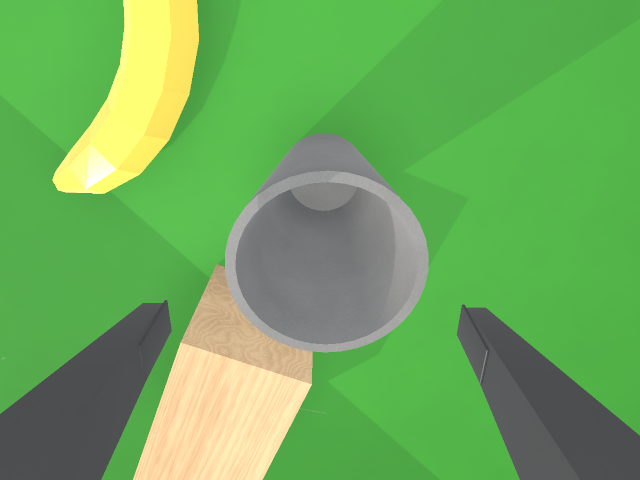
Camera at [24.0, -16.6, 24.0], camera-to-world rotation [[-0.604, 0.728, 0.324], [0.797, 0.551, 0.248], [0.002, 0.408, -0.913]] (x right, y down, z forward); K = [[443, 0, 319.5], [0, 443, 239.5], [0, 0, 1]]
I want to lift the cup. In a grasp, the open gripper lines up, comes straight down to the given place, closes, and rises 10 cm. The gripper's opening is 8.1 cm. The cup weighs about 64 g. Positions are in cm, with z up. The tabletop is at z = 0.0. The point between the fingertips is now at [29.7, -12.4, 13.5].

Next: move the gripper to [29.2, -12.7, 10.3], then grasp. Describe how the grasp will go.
It's held firmly, and lifts cleanly.

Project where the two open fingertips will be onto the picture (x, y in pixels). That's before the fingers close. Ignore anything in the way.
[197, 248] and [434, 252]

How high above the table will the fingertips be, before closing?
10.3 cm
